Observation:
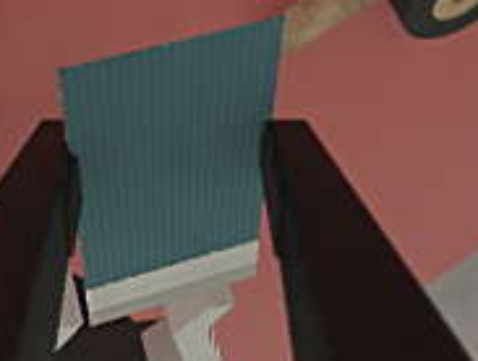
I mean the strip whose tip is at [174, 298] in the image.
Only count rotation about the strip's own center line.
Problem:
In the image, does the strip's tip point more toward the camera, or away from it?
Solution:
Away
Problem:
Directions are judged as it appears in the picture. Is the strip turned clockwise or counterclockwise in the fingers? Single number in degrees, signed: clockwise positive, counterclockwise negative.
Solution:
-20
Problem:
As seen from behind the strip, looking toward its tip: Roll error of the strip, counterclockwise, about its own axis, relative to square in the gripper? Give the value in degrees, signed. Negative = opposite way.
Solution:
20
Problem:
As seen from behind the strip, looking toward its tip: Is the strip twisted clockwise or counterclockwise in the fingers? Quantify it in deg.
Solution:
20° counterclockwise
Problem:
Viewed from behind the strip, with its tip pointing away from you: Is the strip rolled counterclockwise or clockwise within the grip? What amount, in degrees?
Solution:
20° counterclockwise
